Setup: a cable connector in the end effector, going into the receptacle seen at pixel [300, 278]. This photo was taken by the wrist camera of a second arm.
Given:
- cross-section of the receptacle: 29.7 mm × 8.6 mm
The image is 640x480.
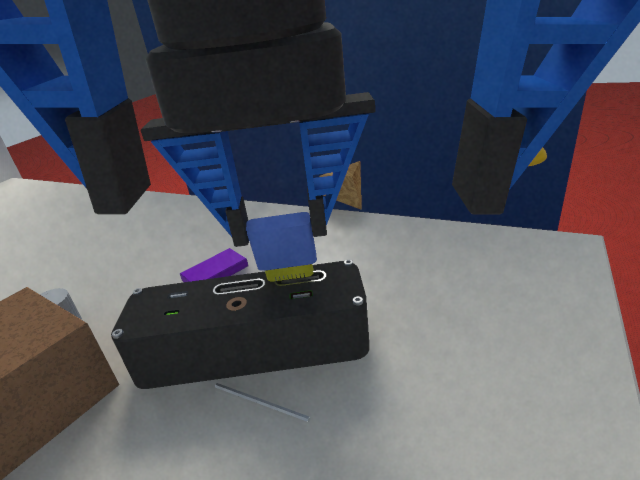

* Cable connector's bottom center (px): (290, 274)
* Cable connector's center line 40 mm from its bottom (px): (278, 225)
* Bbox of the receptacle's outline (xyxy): [276, 271, 324, 284]
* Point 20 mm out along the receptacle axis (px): (295, 250)
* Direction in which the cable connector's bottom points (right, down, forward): [0.11, 0.73, 0.68]
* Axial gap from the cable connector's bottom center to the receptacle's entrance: 2.4 mm
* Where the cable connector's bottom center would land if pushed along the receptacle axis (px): (290, 277)
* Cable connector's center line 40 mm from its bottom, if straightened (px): (280, 217)

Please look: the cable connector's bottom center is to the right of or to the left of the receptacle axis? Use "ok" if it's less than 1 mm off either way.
Left

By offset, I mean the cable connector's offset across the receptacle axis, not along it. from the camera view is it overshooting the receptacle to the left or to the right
to the left

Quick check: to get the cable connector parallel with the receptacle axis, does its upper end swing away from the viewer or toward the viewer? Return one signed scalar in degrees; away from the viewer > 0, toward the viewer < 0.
12

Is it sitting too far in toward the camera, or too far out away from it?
Too far out away from it

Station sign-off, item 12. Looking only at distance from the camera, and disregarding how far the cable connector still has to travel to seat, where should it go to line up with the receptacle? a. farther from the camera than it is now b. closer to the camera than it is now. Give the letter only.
b

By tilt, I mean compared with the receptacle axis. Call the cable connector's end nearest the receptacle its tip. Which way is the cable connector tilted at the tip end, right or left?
Right
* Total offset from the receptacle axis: 5.8 mm
